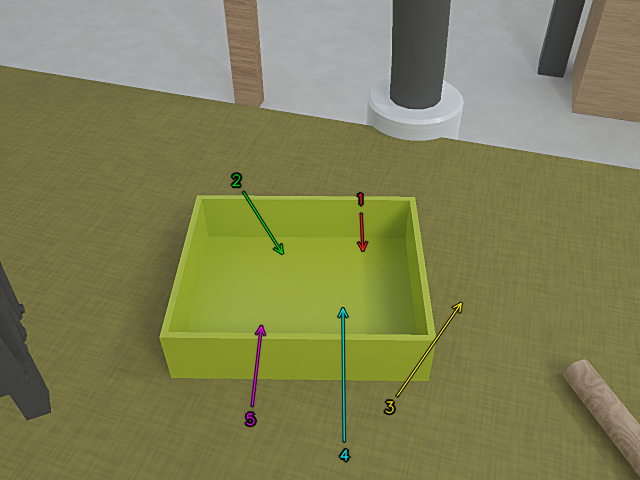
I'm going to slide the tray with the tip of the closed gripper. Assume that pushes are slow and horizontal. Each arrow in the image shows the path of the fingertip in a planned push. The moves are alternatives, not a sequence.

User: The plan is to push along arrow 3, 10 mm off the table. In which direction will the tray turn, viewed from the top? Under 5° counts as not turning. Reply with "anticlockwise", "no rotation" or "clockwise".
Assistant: anticlockwise

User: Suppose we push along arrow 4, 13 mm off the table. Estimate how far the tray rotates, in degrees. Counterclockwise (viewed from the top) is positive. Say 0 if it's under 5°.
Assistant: 18
